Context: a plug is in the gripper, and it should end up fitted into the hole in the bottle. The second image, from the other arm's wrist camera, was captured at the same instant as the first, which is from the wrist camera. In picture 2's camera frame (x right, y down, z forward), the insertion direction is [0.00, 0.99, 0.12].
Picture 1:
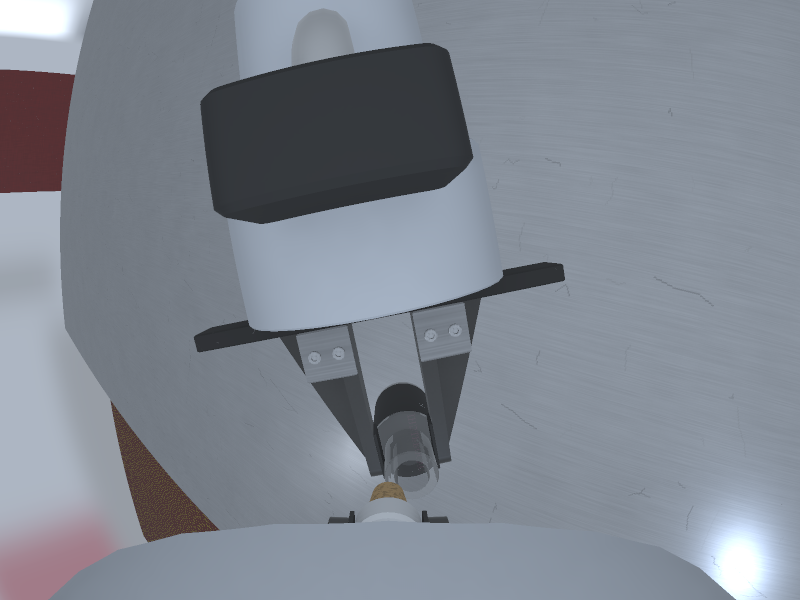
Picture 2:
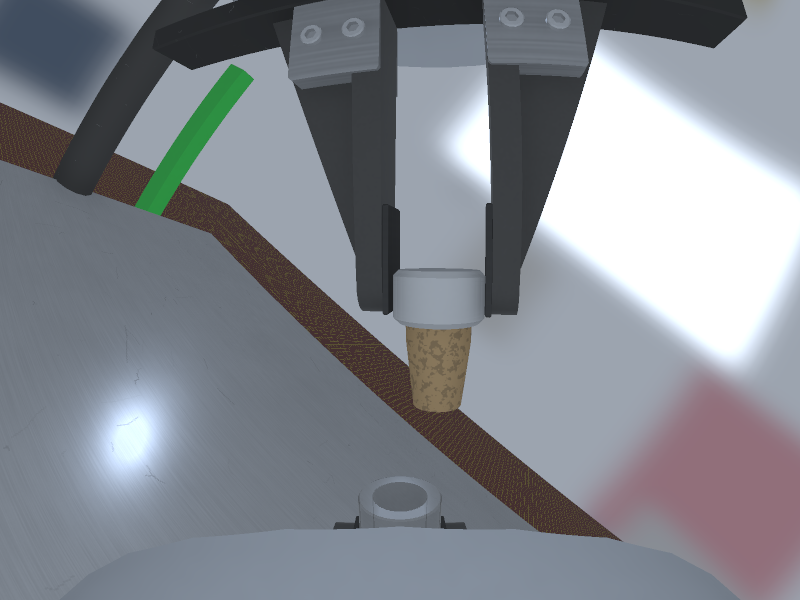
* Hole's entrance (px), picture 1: (412, 476)
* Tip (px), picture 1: (388, 495)
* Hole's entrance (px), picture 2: (399, 496)
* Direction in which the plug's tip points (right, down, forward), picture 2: [0.00, 0.99, 0.12]
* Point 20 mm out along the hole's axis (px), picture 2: (399, 416)
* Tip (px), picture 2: (437, 403)

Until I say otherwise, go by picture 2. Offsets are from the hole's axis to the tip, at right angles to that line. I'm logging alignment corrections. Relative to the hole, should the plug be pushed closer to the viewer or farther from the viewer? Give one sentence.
It should be pushed farther from the viewer.
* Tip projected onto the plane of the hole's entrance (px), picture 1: (387, 460)
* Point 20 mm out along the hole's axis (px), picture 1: (415, 503)
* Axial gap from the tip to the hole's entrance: 26 mm
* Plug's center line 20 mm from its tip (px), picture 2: (439, 295)
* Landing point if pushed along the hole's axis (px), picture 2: (433, 515)

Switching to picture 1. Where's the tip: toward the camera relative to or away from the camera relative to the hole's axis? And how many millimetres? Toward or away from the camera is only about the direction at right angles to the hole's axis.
Toward, 7 mm

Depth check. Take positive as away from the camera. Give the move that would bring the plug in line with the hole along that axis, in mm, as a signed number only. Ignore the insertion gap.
+7
